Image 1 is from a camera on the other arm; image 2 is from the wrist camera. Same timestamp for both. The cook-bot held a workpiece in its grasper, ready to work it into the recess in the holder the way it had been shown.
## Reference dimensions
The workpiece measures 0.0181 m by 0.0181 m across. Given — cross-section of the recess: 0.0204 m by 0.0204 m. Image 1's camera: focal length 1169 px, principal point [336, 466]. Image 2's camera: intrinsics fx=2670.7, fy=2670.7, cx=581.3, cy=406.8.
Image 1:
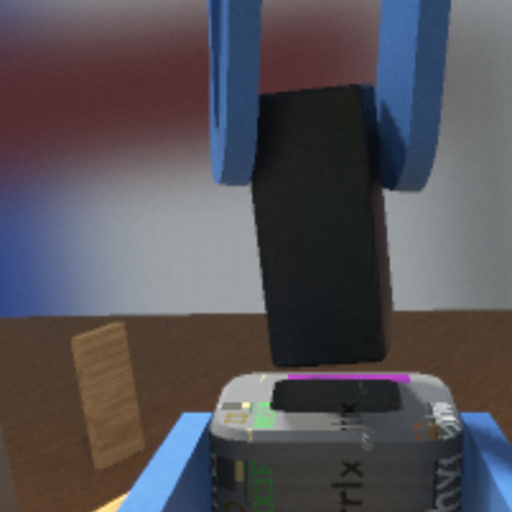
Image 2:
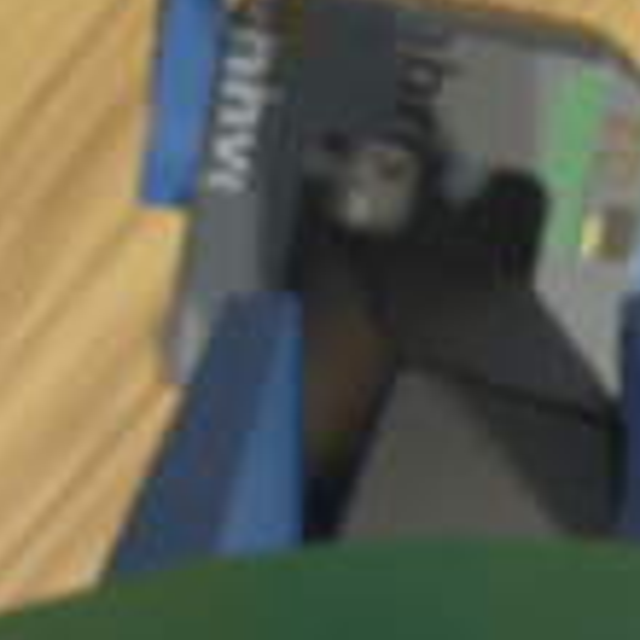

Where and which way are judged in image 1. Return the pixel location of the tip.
[336, 353]

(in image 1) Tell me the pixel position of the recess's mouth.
[336, 394]

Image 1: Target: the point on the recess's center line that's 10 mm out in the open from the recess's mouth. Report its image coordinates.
[336, 332]

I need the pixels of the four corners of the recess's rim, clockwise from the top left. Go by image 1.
[275, 379], [397, 379], [404, 412], [268, 412]

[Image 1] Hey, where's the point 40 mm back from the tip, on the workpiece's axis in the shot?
[310, 95]

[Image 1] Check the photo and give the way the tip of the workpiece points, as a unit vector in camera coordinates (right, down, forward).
[0.10, 0.95, 0.31]

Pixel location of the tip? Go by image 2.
[399, 356]

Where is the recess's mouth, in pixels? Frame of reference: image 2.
[410, 274]

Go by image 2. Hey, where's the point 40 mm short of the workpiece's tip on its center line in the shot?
[477, 514]

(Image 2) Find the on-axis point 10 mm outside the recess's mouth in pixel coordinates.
[414, 301]

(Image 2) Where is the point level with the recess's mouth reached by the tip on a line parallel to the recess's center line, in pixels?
[397, 340]

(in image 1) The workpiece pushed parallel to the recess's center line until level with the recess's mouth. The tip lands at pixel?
[336, 386]

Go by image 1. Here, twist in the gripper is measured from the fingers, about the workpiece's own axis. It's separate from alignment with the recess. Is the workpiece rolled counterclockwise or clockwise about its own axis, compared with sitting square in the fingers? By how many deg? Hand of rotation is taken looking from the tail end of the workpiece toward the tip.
Clockwise, 20.3°

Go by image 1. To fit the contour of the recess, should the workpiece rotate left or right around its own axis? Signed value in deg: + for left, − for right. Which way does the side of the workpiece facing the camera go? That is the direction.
-8.1

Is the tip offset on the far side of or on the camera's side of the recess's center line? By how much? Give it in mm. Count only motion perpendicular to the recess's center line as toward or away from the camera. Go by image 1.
Far side, 5.6 mm

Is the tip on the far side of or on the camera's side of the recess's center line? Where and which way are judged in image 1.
Far side
